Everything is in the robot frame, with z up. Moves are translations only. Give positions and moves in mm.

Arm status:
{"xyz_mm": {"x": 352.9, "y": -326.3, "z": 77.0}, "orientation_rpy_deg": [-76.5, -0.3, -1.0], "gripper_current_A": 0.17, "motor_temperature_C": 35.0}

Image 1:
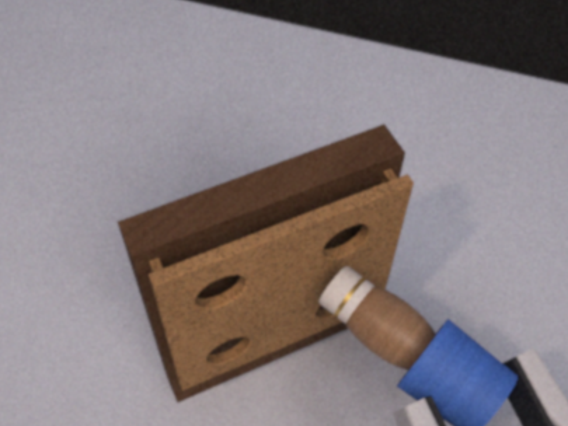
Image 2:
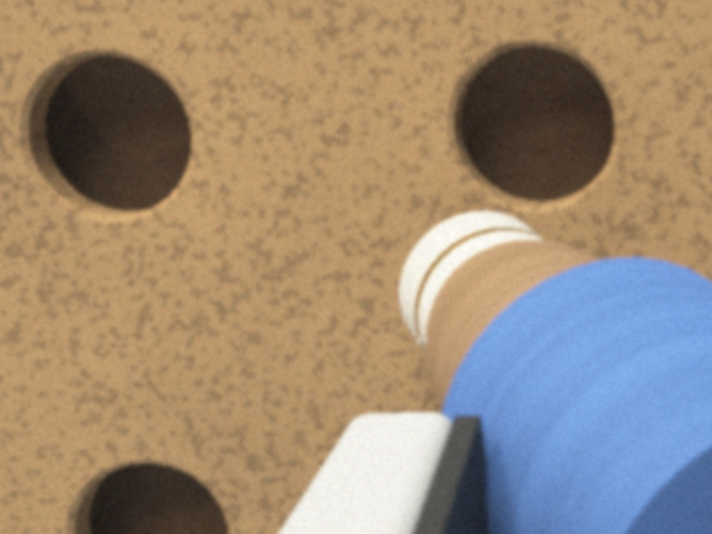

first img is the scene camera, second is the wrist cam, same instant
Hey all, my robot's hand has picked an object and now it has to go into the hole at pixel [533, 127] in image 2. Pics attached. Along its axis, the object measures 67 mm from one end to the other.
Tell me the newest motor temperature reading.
35.0 C
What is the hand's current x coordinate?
352.9 mm
